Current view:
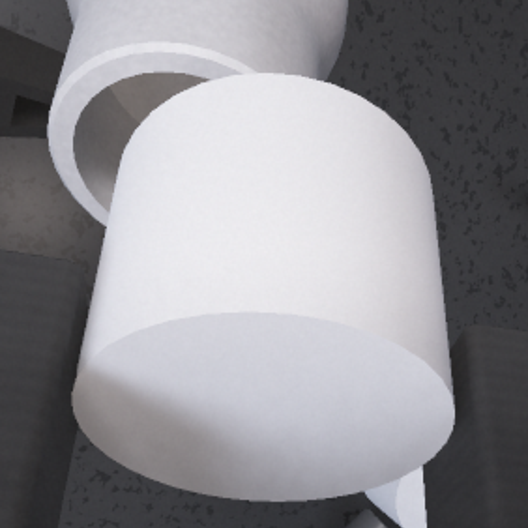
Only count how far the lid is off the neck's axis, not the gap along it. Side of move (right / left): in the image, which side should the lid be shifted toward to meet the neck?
Left

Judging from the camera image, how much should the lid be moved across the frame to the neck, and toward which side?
8.9 mm toward the left

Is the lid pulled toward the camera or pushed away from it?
pushed

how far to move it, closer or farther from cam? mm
closer, 1.6 mm
